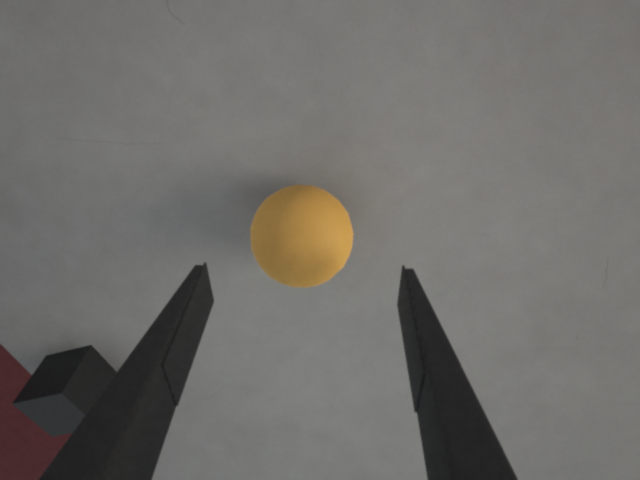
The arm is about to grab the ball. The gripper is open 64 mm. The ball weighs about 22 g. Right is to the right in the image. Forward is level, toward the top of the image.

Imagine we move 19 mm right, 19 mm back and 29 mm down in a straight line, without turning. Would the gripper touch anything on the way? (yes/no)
yes
